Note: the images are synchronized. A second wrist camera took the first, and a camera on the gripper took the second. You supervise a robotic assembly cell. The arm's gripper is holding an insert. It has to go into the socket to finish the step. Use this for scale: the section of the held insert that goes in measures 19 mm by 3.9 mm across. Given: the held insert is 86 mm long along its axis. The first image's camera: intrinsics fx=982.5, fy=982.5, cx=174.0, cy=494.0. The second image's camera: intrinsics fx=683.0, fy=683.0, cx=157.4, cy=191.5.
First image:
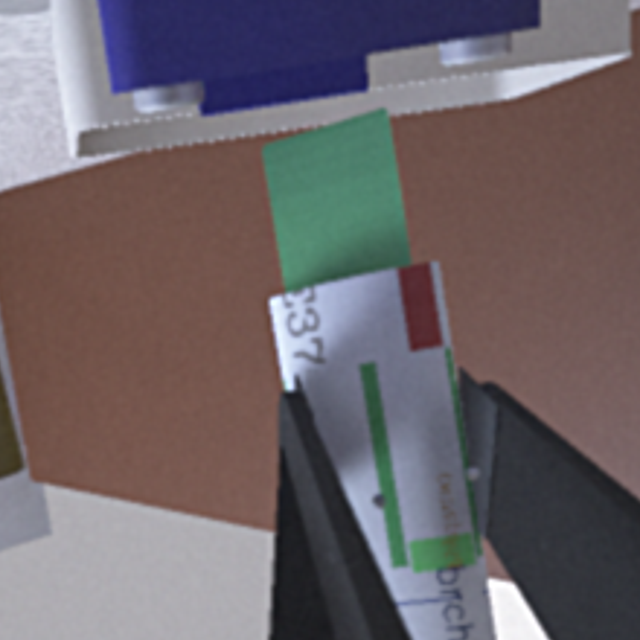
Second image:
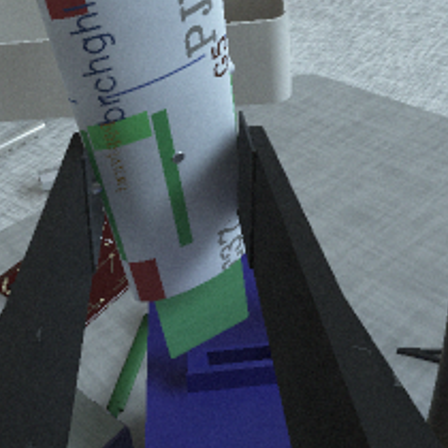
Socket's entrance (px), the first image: (281, 104)
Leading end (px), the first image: (326, 128)
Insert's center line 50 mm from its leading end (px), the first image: (382, 470)
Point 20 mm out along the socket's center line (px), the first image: (295, 248)
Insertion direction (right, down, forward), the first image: [-0.14, -0.91, -0.40]
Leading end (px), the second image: (206, 332)
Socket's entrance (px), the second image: (239, 355)
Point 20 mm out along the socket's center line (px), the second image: (230, 275)
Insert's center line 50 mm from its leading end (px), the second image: (169, 161)
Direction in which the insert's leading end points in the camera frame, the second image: [0.17, 0.70, 0.70]
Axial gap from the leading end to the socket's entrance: 4.4 mm
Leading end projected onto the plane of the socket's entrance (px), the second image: (208, 348)
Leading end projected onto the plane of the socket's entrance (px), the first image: (323, 96)

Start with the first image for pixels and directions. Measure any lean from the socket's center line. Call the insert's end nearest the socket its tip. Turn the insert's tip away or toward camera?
toward

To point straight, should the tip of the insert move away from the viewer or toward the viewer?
toward

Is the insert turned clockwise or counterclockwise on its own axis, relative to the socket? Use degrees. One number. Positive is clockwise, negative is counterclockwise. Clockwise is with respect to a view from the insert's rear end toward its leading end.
-24

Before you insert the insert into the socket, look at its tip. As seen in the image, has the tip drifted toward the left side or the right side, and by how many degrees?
The left side, 5 degrees

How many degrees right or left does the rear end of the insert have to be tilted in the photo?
5° left.

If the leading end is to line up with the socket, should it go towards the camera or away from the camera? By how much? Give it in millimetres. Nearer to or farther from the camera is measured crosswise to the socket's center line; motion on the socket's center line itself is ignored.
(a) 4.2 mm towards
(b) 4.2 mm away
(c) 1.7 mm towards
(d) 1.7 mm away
a

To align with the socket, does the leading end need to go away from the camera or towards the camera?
Towards

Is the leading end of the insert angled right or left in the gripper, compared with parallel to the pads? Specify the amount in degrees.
Left, 8°
